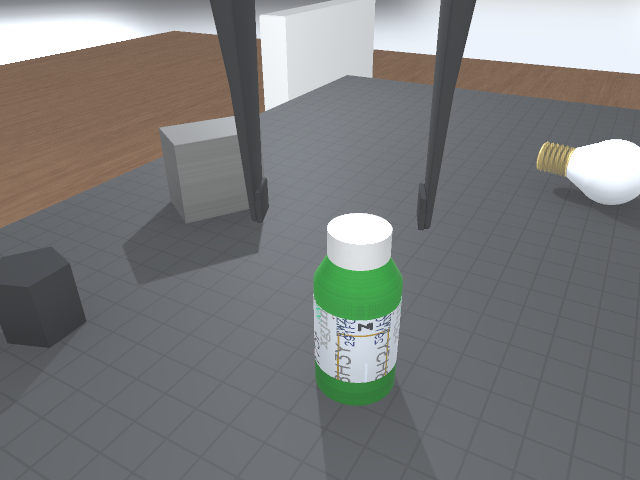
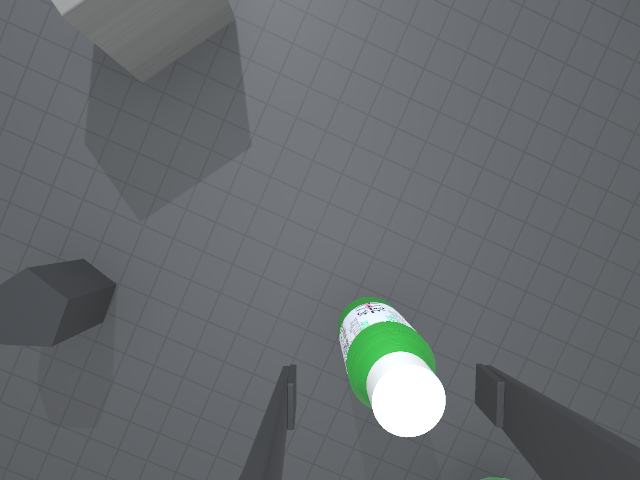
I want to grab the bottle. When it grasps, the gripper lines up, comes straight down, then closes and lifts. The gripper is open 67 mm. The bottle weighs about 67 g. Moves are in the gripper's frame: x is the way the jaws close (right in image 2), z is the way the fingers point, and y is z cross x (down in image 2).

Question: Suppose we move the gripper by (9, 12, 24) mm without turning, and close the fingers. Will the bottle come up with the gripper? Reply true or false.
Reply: true

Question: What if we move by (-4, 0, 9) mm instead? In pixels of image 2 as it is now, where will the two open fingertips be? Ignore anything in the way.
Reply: (286, 373) and (453, 372)

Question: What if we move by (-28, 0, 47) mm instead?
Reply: (246, 339) and (376, 339)

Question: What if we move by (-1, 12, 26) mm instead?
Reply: (298, 380) and (444, 379)

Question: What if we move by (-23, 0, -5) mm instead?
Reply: (230, 391) and (417, 390)

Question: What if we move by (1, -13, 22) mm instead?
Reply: (302, 330) and (454, 330)

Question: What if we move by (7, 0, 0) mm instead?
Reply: (315, 384) and (493, 383)

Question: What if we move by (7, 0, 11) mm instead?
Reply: (314, 371) and (478, 370)

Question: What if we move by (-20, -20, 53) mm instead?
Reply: (263, 298) and (389, 298)
